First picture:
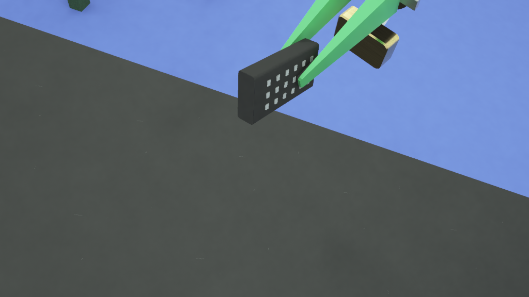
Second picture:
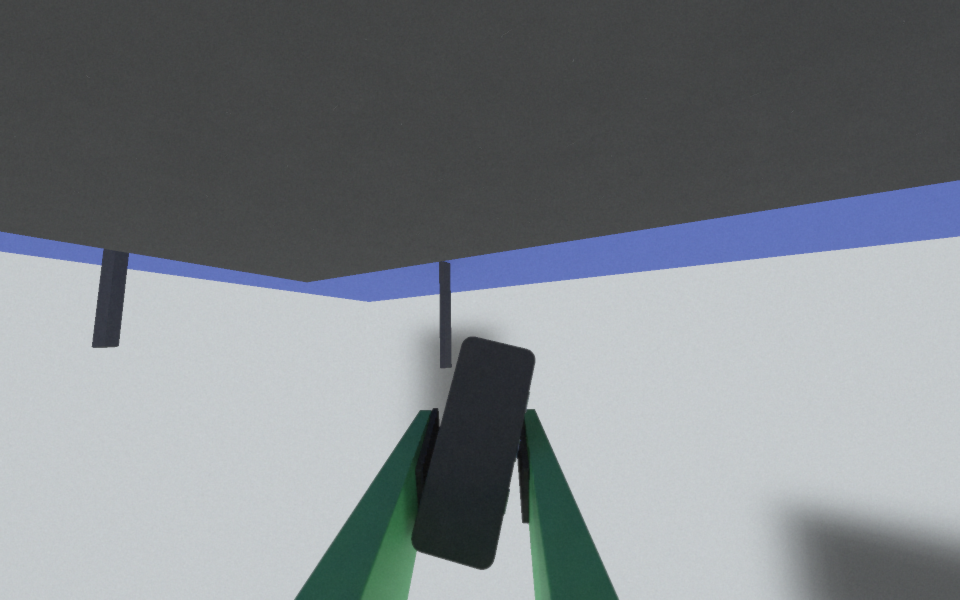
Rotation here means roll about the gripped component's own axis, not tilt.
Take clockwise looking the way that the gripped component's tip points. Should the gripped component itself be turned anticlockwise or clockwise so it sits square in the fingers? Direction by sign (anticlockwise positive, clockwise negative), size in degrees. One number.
14.1

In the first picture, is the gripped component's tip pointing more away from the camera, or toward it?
toward

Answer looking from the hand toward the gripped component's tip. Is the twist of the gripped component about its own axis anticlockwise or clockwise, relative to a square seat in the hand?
clockwise
